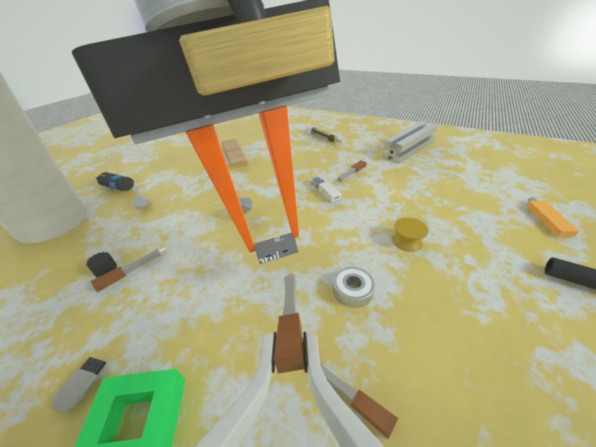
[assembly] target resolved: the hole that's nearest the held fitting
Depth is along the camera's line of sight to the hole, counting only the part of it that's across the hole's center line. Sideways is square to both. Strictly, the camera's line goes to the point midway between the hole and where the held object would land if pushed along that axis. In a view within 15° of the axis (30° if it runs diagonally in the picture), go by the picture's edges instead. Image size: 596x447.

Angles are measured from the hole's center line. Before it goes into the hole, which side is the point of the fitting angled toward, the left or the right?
It's angled toward the right.
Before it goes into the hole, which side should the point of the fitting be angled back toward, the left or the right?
It should be angled back toward the left.
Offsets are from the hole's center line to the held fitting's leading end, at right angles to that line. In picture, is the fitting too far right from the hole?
No
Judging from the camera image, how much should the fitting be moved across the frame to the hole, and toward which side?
4 mm toward the right
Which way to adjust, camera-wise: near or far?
Far.
